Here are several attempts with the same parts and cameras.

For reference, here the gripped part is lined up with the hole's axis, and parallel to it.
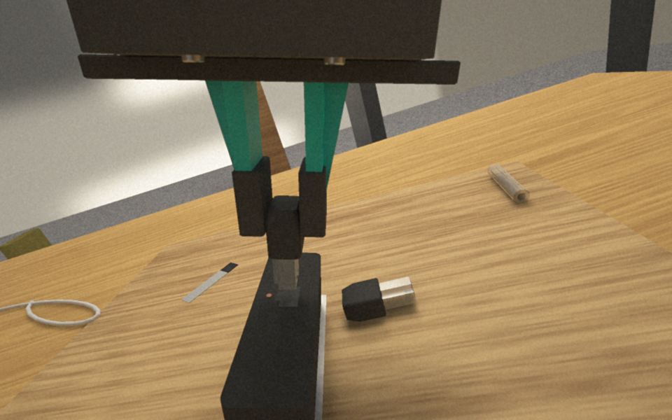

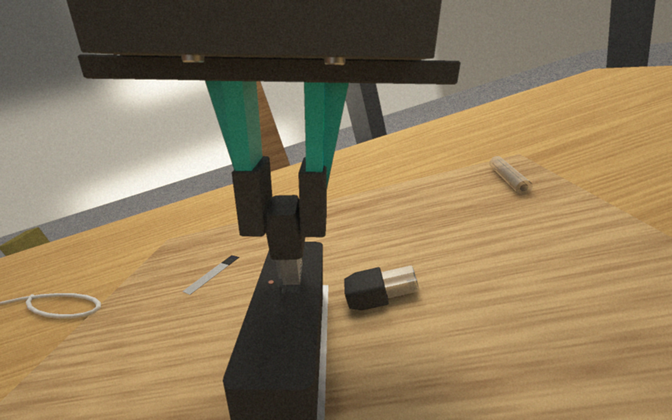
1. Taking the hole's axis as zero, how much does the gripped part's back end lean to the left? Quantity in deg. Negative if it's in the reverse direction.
+4
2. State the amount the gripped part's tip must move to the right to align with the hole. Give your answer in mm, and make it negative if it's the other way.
-0.4
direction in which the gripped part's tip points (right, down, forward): [0.03, 0.84, 0.55]

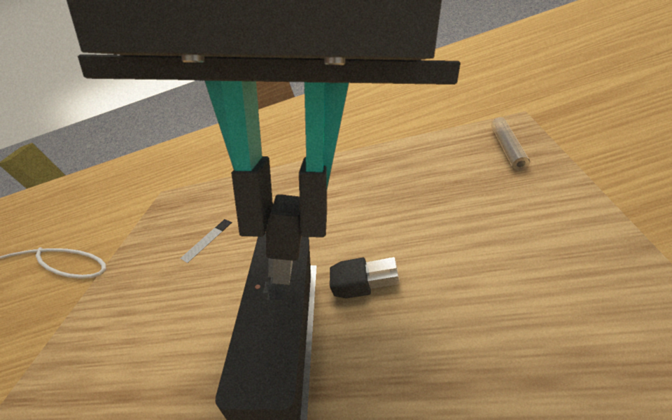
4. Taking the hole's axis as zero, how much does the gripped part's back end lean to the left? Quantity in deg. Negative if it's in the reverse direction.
-9
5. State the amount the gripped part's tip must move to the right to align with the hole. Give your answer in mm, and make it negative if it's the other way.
-2.9
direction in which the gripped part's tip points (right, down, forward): [-0.14, 0.83, 0.55]

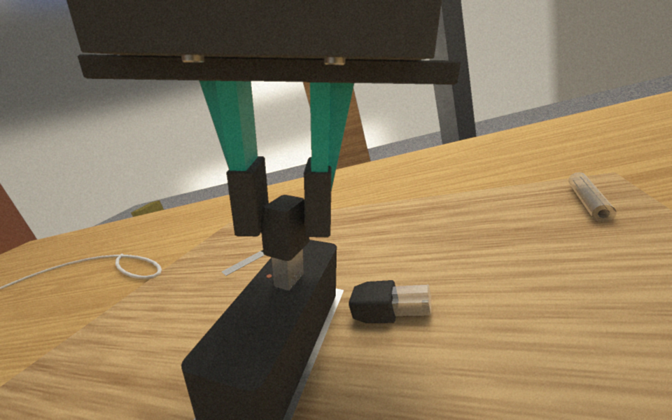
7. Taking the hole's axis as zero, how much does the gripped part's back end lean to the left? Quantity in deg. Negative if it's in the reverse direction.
0
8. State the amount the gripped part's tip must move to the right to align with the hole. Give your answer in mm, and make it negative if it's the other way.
-0.1
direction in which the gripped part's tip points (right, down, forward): [-0.02, 0.91, 0.42]
